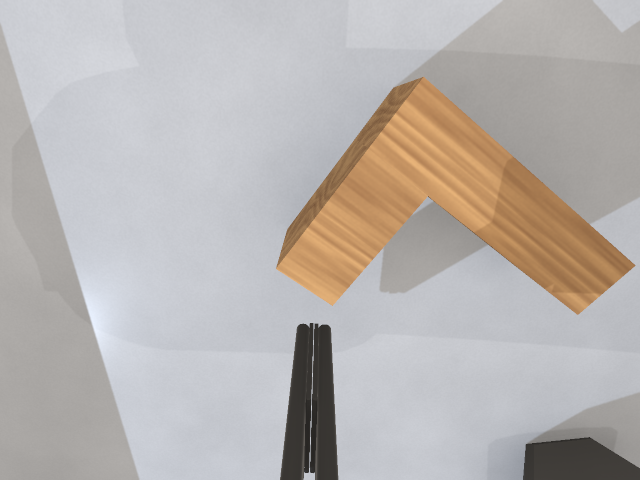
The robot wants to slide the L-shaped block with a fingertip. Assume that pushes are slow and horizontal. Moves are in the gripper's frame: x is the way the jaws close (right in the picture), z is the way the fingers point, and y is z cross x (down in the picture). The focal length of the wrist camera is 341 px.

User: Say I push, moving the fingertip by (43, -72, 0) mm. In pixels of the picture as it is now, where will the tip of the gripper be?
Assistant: (499, 115)

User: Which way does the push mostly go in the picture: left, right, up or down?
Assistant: up

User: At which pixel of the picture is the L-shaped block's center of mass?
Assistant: (434, 202)

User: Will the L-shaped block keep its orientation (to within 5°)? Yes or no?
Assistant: No
